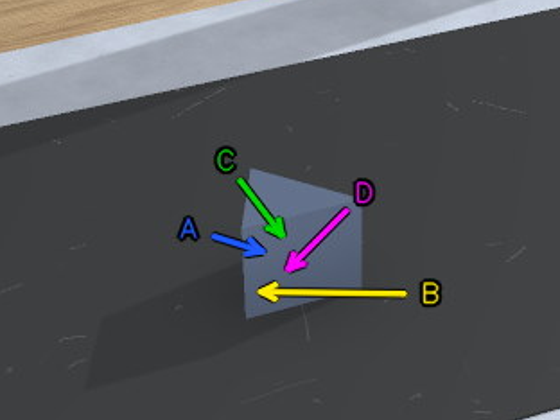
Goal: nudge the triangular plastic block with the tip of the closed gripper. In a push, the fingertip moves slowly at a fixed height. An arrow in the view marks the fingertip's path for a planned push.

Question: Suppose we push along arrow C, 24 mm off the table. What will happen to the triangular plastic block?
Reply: It slides, and turns counterclockwise by about 30° (seen from above).
